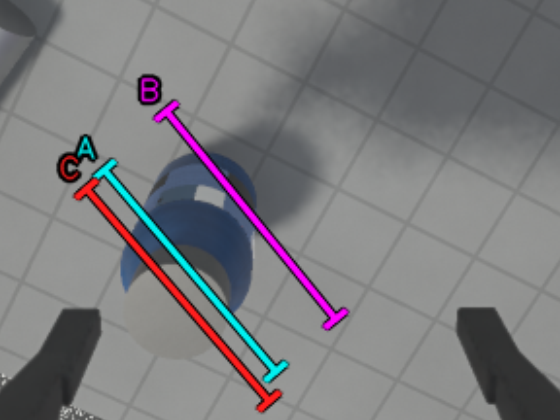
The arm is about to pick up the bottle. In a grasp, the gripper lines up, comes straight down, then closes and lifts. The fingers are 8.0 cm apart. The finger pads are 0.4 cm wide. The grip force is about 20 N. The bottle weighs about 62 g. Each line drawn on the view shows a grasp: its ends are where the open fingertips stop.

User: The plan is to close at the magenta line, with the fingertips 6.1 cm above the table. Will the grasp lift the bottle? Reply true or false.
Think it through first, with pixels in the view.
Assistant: Open fingertips: (166, 111) and (335, 319)
Way in: clear.
Between the pads: nothing. They close 0.7 cm to the side of it.
Answer: false
